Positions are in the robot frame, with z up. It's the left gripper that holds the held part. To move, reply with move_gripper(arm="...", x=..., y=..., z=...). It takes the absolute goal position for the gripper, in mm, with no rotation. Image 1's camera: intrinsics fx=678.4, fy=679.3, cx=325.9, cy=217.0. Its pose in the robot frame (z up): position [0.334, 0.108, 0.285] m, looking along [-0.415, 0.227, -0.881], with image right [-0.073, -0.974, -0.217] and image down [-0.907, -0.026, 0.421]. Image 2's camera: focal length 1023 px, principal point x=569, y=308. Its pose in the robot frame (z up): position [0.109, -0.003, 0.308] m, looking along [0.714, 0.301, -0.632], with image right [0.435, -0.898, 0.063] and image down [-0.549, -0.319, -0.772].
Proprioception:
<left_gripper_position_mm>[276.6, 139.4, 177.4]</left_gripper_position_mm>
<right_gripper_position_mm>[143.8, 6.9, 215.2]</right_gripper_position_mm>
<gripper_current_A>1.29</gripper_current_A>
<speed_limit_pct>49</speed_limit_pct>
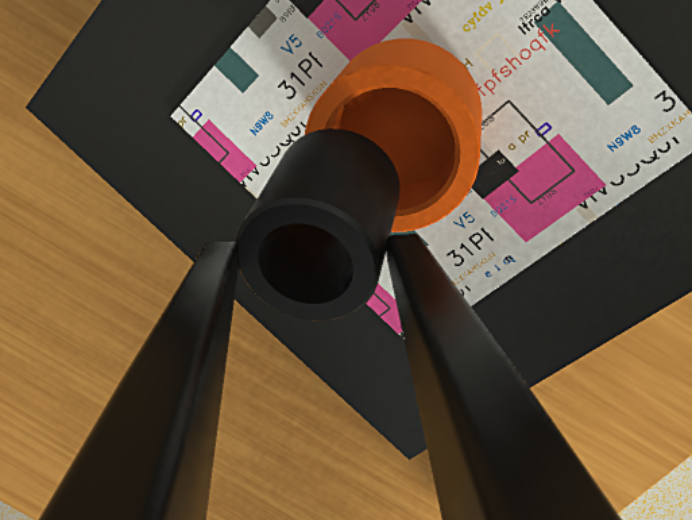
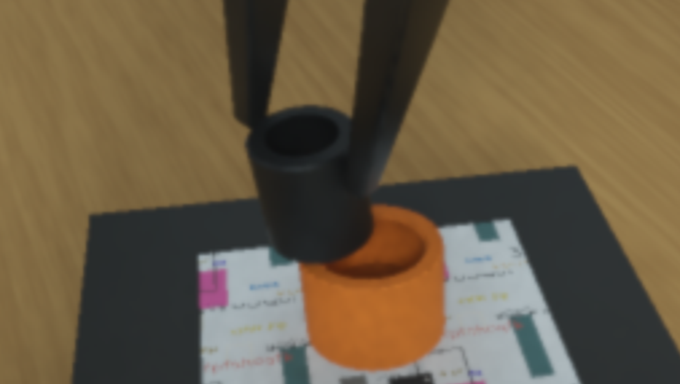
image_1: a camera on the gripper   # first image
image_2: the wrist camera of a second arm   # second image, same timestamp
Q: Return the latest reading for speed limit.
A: 49%
